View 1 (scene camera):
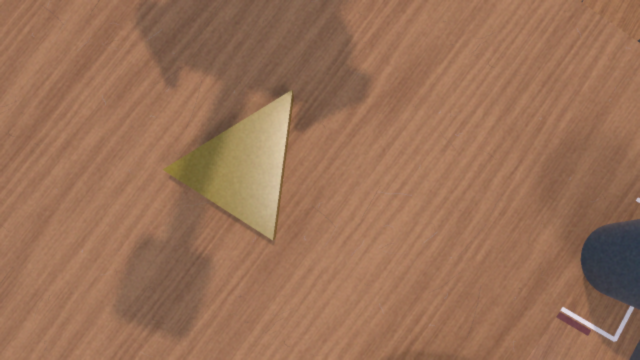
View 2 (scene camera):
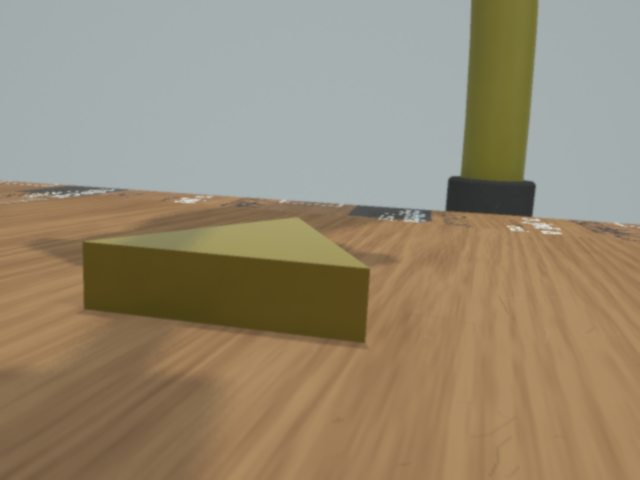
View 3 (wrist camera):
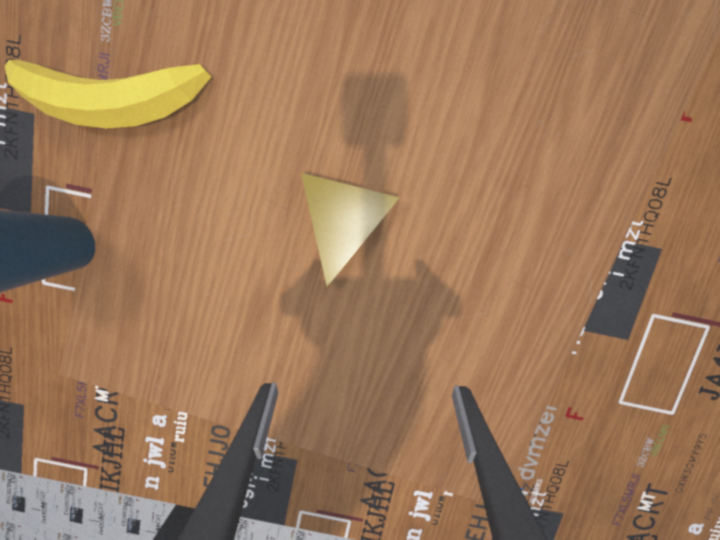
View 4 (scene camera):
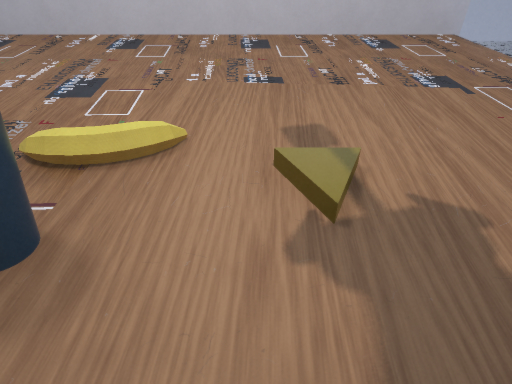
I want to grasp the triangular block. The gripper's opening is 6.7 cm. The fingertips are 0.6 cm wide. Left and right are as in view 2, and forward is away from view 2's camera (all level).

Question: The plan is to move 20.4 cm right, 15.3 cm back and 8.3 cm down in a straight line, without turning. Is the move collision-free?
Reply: Yes.
